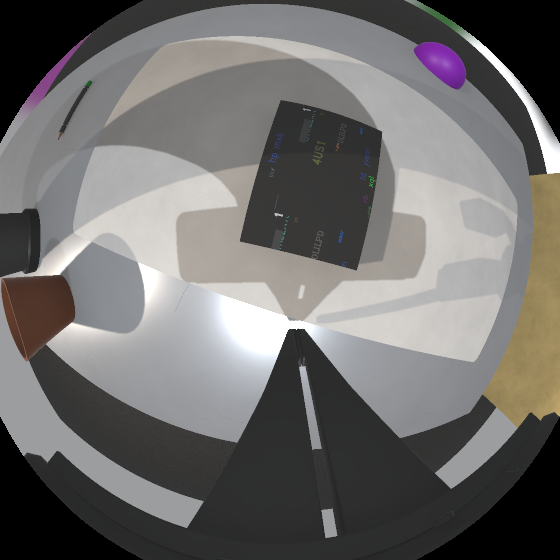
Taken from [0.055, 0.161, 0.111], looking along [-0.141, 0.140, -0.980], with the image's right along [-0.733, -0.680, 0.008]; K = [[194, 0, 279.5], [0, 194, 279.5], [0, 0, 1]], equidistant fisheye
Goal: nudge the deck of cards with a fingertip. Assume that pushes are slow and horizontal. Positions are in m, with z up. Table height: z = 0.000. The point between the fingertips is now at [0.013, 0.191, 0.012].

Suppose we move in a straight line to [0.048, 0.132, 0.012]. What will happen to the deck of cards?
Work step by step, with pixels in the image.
The push goes from [296, 332] to [327, 210].
In the image, it goes mostly up.
The center of mass is at [317, 179].
The push's line passes right of the center of mass.
Pushing up, right of the center of mass, turns it counterclockwise.
Answer: It slides, and turns counterclockwise by about 10° (seen from above).

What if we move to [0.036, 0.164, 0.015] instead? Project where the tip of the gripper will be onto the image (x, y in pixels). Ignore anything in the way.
[302, 271]

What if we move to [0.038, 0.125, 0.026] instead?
[357, 211]

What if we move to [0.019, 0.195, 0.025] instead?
[284, 343]
